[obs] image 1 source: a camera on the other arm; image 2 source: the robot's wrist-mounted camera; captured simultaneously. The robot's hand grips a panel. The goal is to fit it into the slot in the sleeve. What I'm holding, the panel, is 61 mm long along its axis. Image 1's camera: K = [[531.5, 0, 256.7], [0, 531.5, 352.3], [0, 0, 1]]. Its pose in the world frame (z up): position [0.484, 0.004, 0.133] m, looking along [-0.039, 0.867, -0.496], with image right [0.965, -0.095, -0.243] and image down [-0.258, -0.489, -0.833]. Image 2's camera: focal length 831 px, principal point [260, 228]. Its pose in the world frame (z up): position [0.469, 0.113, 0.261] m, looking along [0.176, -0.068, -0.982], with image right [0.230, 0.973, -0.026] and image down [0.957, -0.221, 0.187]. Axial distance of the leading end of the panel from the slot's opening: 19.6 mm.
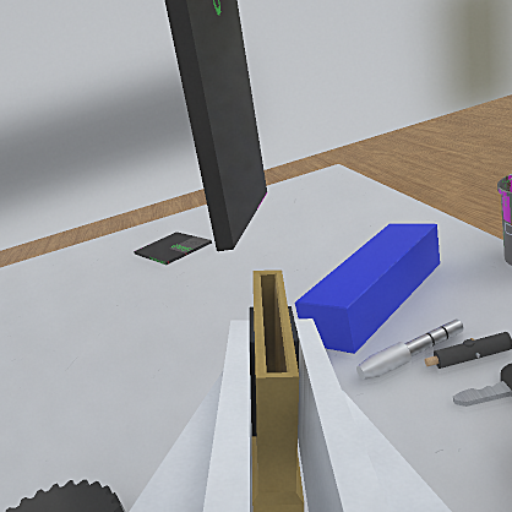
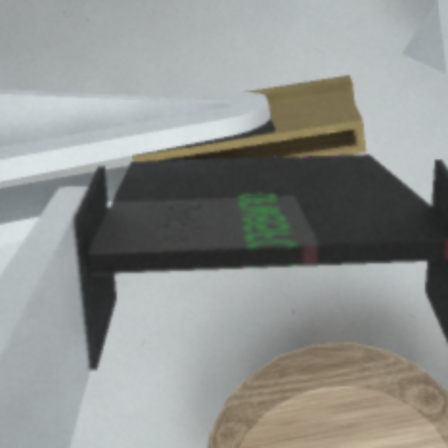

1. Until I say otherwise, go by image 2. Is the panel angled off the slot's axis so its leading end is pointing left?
yes
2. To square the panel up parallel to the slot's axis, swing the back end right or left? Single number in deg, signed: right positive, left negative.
-3
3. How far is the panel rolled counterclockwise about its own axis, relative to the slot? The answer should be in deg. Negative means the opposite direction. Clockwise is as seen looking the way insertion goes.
-8
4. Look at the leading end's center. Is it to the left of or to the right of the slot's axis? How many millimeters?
right, 0.3 mm
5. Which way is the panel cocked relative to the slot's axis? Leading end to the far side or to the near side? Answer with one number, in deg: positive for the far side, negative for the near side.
9
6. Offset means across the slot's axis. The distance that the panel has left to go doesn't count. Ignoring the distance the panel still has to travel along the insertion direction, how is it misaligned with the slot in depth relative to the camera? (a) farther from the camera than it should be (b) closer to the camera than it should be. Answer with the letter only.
b
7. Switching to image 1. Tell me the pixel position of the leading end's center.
[247, 217]
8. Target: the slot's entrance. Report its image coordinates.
[271, 313]
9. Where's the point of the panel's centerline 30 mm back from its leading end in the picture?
[214, 34]
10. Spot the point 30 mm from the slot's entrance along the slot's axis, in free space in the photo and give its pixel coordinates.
[270, 159]
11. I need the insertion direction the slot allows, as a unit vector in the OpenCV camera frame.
[0.02, 0.87, 0.49]
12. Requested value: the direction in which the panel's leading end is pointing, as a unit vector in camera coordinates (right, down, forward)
[0.17, 0.89, 0.43]
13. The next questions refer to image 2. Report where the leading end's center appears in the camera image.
[251, 164]
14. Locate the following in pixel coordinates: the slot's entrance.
[249, 154]
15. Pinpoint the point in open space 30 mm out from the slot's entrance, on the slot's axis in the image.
[252, 207]
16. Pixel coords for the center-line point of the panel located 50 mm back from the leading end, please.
[273, 231]
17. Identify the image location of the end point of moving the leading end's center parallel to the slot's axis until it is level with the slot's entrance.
[249, 133]
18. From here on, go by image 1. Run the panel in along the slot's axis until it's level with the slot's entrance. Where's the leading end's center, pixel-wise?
[249, 312]
